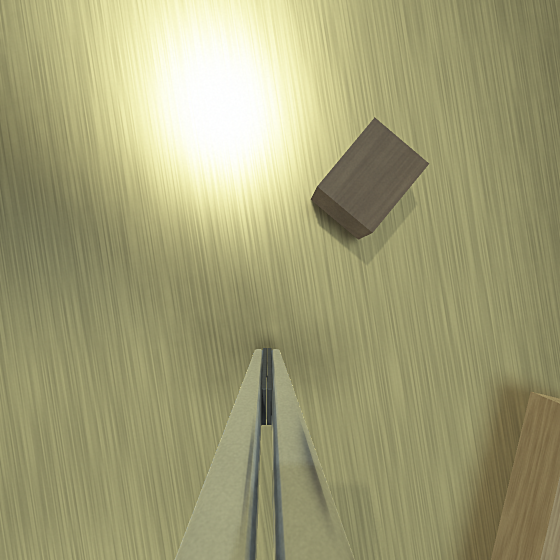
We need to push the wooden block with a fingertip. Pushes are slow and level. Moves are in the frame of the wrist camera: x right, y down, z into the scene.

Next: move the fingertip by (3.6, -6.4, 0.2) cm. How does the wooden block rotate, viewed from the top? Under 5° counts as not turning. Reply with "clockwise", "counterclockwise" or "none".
none
